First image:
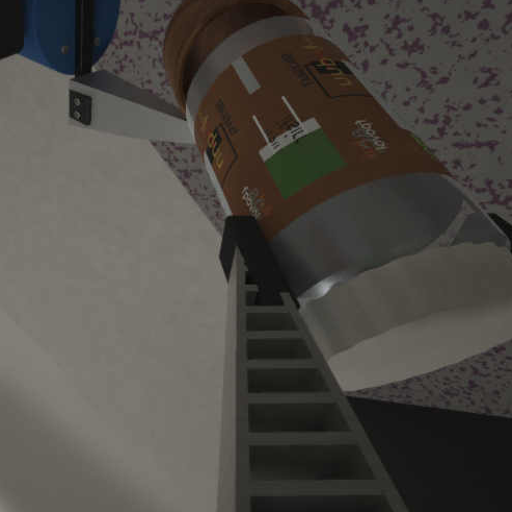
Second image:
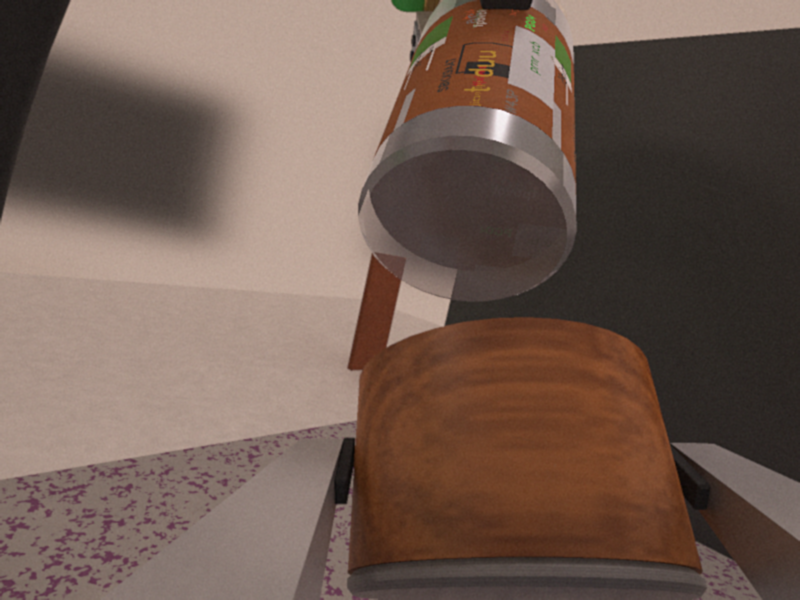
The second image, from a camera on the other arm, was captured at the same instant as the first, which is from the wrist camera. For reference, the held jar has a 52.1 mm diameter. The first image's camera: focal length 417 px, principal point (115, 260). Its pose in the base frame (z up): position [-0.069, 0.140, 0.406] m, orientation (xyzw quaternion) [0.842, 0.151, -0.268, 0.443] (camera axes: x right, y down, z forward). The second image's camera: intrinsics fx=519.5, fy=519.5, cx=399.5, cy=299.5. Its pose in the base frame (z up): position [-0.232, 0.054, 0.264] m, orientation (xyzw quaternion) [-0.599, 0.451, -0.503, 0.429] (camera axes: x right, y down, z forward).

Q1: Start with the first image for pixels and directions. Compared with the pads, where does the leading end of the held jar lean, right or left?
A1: Left
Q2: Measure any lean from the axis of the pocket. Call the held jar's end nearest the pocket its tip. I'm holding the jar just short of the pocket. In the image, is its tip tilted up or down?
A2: Up
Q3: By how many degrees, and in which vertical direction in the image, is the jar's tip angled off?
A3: 11° up
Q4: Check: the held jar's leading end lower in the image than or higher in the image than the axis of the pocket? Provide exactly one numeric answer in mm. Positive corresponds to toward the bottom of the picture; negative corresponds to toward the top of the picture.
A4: -8
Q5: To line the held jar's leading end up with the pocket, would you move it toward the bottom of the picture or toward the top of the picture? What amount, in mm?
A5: Down, 8 mm
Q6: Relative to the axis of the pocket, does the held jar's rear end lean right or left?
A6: Right
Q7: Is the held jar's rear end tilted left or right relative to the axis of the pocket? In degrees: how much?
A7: Right, 6°
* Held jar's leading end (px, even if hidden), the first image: (255, 89)
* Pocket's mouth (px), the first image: (244, 74)
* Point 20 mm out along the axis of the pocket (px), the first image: (258, 93)
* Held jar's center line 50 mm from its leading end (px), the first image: (315, 189)
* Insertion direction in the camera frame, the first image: [-0.07, -0.69, 0.72]
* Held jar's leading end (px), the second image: (461, 236)
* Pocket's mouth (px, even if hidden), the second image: (498, 387)
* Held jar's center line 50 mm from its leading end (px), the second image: (482, 121)
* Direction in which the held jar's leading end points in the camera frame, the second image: [-0.20, 0.76, -0.62]
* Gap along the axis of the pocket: 35 mm
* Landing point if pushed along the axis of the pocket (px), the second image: (470, 370)
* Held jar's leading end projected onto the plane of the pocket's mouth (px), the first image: (229, 56)
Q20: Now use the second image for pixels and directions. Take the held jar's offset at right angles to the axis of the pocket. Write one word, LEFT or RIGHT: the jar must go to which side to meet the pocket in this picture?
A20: RIGHT
